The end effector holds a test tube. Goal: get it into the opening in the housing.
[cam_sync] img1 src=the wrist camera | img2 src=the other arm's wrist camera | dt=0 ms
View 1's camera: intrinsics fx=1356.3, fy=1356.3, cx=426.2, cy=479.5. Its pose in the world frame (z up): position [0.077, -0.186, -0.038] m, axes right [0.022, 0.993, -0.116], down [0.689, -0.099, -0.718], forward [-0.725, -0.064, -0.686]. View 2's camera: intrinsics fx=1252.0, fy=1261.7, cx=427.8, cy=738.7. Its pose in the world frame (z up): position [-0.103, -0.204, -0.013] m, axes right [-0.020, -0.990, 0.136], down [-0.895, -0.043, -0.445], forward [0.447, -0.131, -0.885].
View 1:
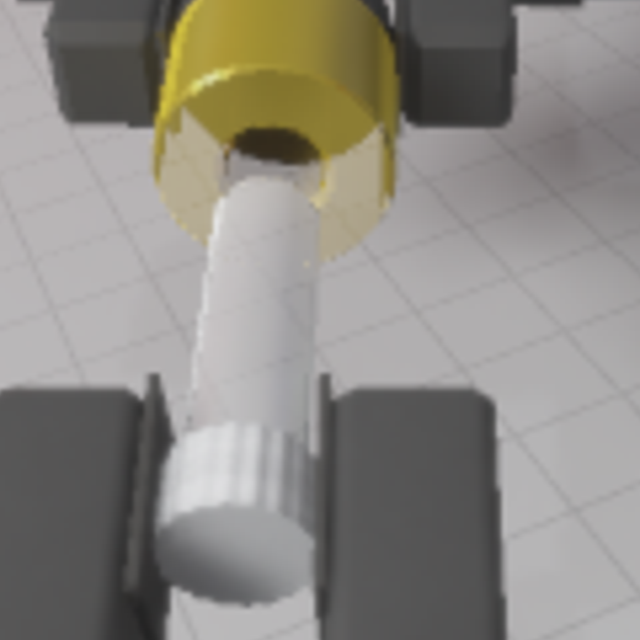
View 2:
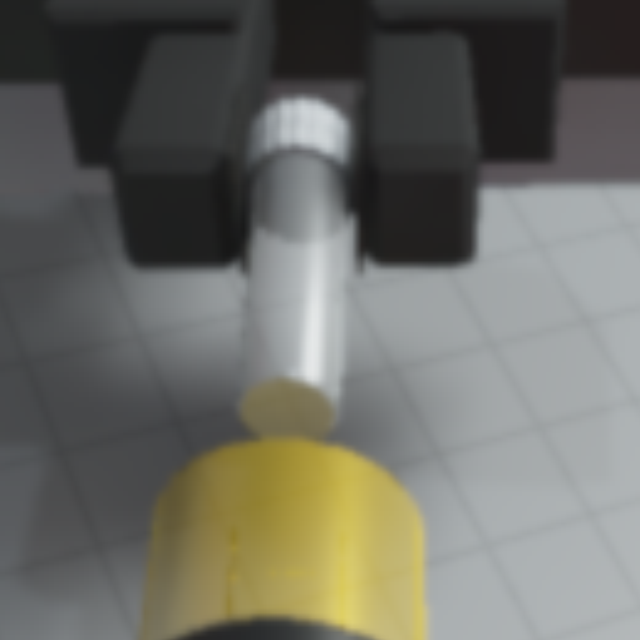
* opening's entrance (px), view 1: (274, 175)
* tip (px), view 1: (268, 216)
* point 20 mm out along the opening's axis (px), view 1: (262, 314)
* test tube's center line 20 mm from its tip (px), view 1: (253, 374)
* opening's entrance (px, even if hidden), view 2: (289, 532)
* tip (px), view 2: (287, 413)
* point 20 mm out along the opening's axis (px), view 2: (297, 371)
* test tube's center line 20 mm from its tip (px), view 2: (296, 266)
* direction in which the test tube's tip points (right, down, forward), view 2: [0.02, 0.85, -0.52]
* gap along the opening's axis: 11.0 mm
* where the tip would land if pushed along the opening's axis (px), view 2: (283, 506)
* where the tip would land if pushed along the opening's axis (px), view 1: (275, 144)
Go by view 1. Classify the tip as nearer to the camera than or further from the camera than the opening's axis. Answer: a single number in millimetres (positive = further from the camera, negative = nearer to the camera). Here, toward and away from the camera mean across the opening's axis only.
-3.4
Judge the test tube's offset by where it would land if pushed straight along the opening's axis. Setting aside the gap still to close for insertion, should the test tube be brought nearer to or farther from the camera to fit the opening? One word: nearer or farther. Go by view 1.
farther
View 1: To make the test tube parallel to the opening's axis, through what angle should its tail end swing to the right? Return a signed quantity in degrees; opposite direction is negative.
0
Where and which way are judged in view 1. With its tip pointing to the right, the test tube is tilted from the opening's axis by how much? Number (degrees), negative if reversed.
0
